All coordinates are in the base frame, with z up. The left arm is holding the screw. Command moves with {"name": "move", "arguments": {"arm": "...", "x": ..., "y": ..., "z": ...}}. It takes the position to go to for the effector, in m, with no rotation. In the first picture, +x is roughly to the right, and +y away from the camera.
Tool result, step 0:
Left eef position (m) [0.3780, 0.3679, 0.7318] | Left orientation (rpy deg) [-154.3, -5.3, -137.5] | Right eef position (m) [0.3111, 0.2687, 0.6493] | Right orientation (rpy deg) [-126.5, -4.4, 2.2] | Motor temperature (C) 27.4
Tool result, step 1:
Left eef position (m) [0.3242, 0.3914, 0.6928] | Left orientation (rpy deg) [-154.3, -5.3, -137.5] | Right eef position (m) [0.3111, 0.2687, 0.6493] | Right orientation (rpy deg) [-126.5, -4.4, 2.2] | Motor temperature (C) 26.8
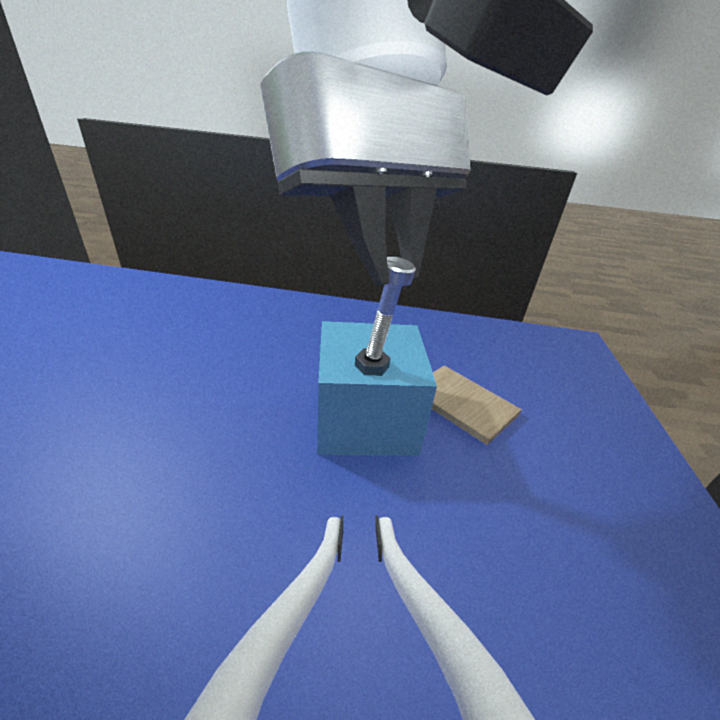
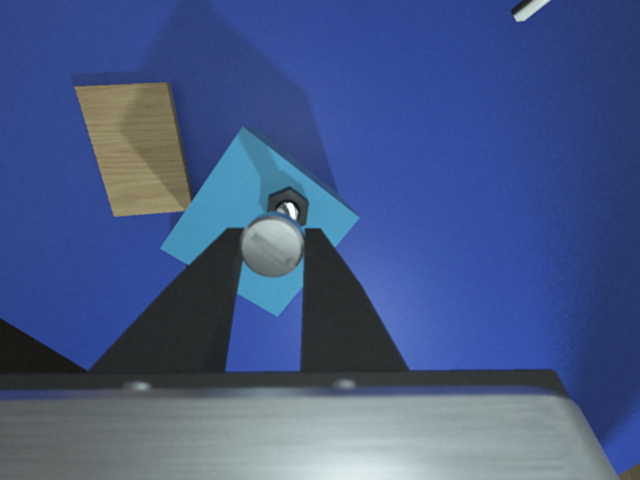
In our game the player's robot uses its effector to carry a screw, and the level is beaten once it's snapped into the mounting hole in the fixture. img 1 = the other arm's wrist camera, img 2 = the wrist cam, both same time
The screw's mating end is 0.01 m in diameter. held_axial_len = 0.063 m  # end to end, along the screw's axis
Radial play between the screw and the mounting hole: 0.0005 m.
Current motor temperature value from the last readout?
26.8 C
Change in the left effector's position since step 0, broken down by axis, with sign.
[-0.0538, 0.0235, -0.0390]
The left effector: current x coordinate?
0.3242
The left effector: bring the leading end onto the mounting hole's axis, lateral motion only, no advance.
{"name": "move", "arguments": {"arm": "left", "x": 0.3241, "y": 0.3913, "z": 0.6928}}
